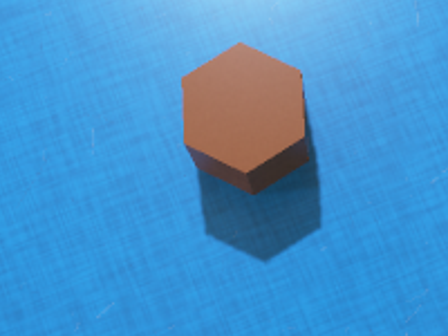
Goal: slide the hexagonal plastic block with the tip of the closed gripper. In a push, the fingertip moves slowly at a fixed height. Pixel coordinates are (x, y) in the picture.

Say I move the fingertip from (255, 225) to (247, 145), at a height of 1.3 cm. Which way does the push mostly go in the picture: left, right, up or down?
up

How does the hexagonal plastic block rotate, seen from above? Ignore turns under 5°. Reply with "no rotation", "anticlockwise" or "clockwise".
no rotation
